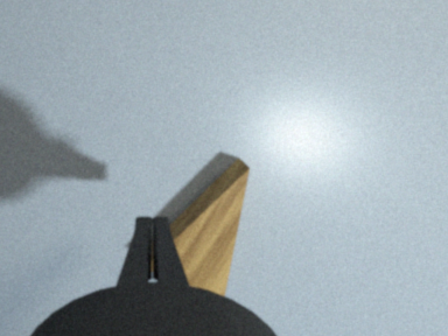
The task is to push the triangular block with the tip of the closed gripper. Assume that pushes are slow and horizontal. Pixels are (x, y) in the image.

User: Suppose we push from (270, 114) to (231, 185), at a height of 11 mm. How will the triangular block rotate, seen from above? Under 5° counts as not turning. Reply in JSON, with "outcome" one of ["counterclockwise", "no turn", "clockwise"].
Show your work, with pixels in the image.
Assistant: In the image, it goes mostly down.
The center of mass is at (201, 238).
The push's line passes through the center of mass.
Pushing down, through the center of mass, slides it with almost no turn.
Answer: {"outcome": "no turn"}
